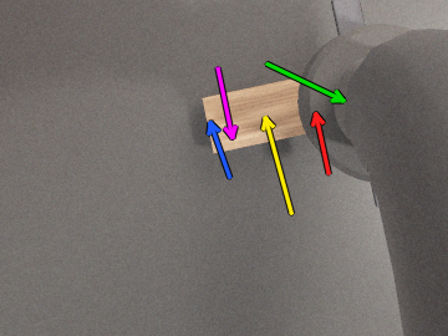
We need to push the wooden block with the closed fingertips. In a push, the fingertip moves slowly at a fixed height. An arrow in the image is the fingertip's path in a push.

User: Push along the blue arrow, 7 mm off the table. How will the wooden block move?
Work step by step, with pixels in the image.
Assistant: The push goes from (229, 177) to (210, 122).
In the image, it goes mostly up.
The center of mass is at (264, 112).
The push's line passes left of the center of mass.
Pushing up, left of the center of mass, turns it clockwise.
Answer: It slides, and turns clockwise by about 30° (seen from above).
